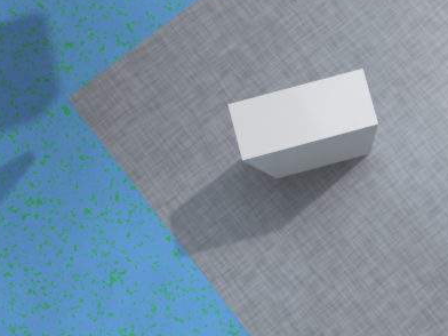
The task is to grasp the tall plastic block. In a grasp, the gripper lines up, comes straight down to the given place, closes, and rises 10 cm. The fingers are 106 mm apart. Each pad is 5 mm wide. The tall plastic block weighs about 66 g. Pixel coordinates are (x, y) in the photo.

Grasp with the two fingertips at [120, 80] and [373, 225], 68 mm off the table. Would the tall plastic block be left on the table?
Yes
